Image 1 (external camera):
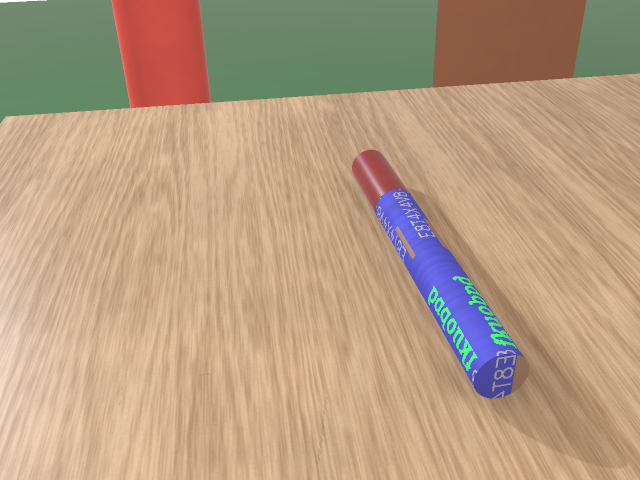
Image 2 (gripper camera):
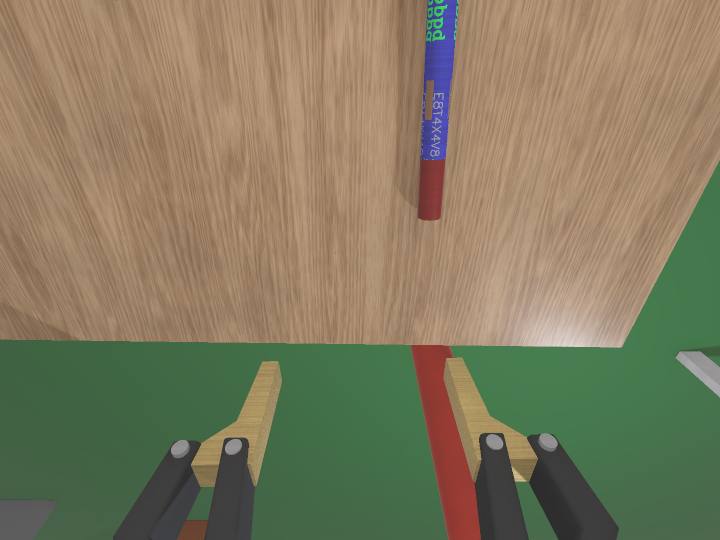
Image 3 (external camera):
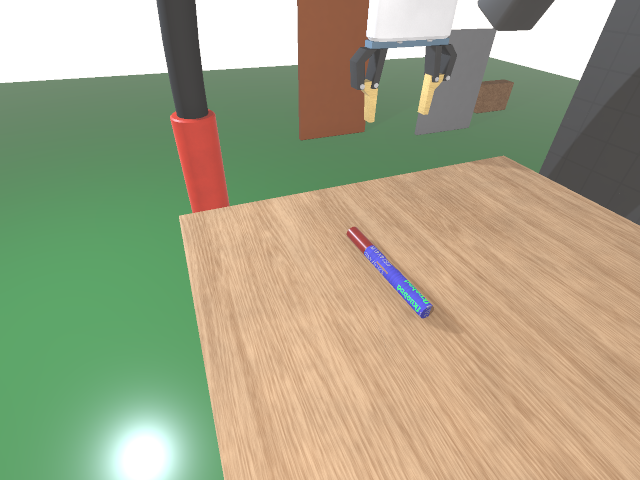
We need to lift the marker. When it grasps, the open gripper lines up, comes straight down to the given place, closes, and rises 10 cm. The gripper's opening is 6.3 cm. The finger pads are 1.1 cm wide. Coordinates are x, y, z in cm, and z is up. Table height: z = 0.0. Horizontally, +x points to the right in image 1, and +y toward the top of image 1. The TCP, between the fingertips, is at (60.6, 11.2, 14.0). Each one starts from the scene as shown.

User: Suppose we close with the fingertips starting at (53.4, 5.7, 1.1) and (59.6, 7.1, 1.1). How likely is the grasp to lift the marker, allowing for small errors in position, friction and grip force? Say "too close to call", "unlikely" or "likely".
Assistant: too close to call

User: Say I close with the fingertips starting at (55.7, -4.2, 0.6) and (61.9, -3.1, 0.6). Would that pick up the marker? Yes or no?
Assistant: Yes

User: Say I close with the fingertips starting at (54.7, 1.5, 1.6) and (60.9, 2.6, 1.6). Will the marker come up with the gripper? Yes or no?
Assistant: No

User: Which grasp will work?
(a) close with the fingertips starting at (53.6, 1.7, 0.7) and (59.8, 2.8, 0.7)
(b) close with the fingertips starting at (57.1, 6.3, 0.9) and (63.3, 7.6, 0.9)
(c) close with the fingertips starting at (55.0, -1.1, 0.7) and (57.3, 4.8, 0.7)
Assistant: (a)

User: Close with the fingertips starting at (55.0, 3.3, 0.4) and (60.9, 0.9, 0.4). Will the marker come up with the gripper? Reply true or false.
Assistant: true

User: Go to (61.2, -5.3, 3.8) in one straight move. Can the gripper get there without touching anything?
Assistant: Yes

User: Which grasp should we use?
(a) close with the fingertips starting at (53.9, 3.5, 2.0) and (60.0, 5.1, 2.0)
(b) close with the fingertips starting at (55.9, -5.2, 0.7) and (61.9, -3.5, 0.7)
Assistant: (b)

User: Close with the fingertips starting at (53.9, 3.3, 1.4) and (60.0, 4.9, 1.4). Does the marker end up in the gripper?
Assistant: No

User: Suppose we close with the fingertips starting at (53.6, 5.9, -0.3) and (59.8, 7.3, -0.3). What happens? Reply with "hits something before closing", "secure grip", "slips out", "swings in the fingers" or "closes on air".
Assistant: hits something before closing

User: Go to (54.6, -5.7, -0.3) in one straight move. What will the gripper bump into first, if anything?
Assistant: The marker

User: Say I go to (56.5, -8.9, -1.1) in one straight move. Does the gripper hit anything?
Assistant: Yes.
